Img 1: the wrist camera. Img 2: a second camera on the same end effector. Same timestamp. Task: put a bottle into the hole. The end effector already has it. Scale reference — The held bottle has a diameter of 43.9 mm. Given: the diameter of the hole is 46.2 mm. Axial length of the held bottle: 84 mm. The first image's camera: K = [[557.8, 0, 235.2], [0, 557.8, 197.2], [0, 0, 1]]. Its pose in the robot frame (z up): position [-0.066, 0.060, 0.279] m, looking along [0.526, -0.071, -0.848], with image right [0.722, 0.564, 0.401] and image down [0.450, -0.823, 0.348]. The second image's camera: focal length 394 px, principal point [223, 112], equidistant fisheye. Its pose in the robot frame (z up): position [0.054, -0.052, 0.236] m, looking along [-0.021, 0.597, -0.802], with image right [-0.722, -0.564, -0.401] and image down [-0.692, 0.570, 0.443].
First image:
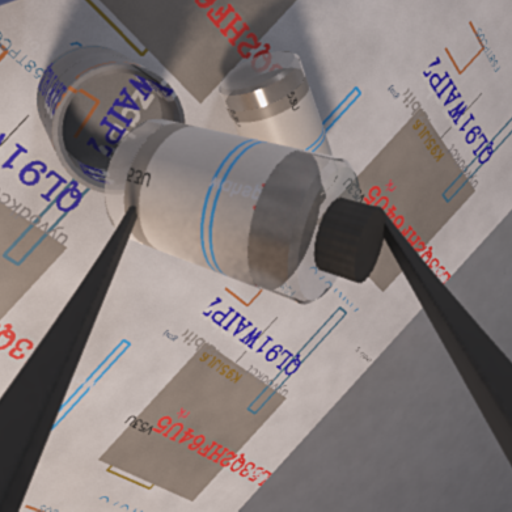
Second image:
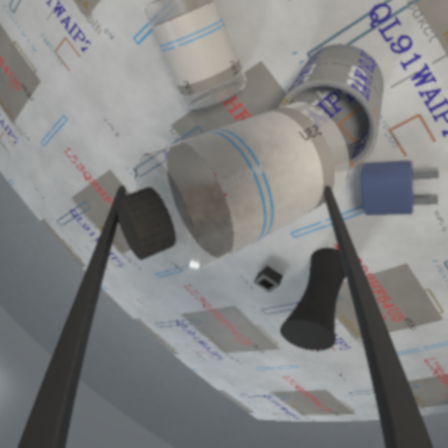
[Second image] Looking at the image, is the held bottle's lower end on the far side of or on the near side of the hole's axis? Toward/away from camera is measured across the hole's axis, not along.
near side
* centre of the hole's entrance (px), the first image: [122, 131]
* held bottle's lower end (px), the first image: [146, 179]
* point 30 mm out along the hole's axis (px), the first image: [141, 152]
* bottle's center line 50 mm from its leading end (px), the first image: [265, 214]
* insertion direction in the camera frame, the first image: [-0.40, -0.35, 0.85]
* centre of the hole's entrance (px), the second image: [325, 129]
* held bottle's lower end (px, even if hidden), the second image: [312, 150]
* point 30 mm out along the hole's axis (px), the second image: [313, 161]
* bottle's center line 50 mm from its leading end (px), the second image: [215, 194]
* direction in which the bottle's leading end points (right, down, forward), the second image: [0.82, -0.26, 0.51]
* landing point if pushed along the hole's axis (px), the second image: [327, 114]
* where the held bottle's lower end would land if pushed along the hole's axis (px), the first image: [124, 152]
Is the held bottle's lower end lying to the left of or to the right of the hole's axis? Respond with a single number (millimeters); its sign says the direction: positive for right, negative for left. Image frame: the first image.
0.2
